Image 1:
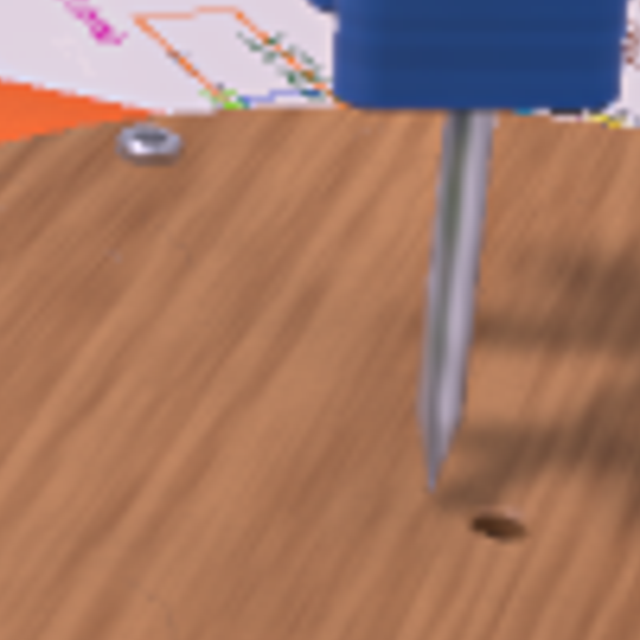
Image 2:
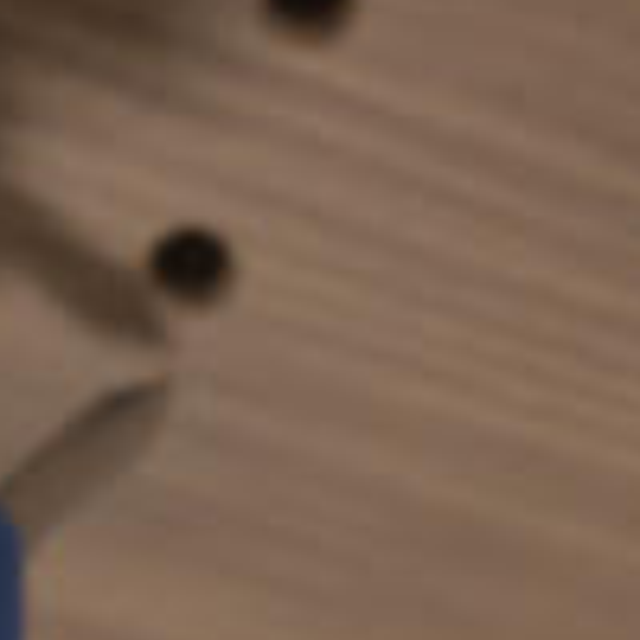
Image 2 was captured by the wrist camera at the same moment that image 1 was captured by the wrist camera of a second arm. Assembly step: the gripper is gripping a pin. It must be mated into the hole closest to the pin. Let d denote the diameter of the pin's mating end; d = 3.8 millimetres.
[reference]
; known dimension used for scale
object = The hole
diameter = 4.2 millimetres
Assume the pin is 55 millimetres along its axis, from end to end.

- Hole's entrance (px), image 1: x=500, y=522
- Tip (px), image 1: x=430, y=489
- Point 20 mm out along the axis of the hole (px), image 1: x=540, y=273
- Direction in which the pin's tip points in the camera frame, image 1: [-0.12, 0.98, -0.13]
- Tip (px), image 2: x=173, y=380
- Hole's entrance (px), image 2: x=189, y=270
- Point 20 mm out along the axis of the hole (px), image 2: x=210, y=492
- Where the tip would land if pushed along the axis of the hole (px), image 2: x=171, y=361
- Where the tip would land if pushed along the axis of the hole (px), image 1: x=427, y=512
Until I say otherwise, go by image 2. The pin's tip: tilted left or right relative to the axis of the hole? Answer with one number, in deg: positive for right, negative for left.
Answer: 30
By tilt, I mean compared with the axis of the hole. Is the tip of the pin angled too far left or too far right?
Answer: Too far right
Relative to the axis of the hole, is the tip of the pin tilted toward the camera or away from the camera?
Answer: Away
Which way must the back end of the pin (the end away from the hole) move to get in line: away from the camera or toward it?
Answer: Away from the camera
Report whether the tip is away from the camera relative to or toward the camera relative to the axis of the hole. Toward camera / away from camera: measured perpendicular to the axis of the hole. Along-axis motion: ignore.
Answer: Away
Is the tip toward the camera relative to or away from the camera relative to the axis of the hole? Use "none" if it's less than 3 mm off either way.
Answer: Away
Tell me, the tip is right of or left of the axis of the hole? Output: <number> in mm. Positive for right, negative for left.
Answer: -1.3
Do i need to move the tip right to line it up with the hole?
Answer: Yes
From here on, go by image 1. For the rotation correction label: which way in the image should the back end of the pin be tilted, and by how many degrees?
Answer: Right, 3°
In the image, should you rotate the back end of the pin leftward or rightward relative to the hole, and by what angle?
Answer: Rightward, 3°
